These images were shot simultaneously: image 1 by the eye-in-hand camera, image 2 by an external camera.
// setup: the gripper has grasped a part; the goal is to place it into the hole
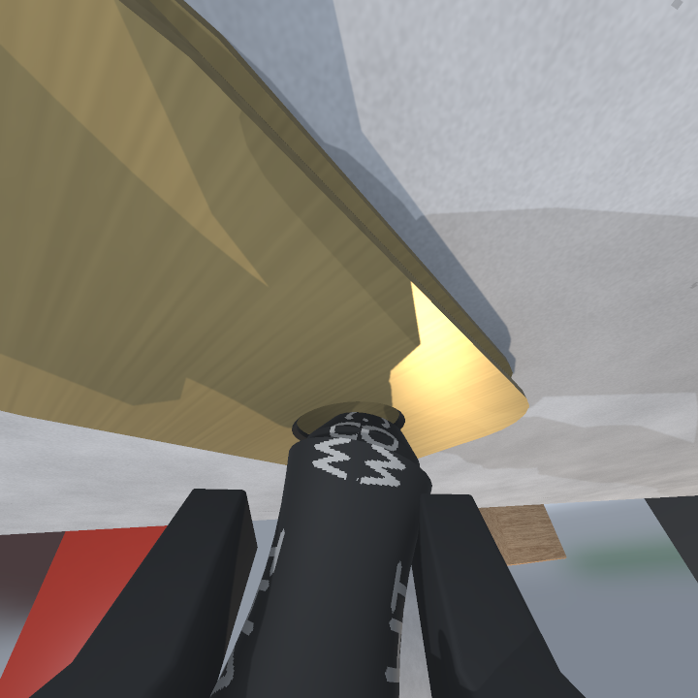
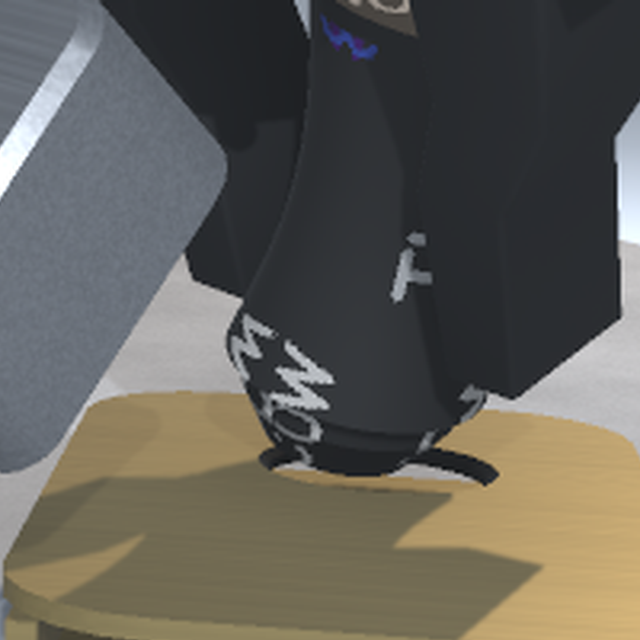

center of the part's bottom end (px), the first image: [366, 434]
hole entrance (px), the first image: [349, 428]
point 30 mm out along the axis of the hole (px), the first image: [361, 581]
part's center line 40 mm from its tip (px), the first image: [311, 688]
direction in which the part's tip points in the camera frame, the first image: [0.22, -0.70, 0.68]
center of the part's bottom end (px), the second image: [338, 436]
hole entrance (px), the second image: [377, 465]
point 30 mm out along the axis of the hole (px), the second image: [400, 204]
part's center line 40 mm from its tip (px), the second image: [421, 114]
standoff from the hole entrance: 3 mm
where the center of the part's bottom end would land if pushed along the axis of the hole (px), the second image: [335, 461]
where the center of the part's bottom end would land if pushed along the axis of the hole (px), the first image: [364, 422]
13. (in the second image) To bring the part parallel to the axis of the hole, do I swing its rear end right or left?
left
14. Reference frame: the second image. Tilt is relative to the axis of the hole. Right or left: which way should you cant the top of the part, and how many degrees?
Left, 9 degrees
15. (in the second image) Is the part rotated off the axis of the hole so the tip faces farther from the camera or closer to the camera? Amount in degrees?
farther, 17°
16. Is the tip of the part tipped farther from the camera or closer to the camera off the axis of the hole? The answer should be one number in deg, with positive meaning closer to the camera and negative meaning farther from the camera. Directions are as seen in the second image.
-17
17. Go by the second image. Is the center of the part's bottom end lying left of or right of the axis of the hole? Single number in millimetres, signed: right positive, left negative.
-5
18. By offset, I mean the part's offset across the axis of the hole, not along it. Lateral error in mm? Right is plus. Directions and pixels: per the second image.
-5 mm
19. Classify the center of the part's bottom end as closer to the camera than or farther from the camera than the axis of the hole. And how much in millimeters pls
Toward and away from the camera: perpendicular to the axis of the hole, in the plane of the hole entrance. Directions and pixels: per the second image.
0 mm
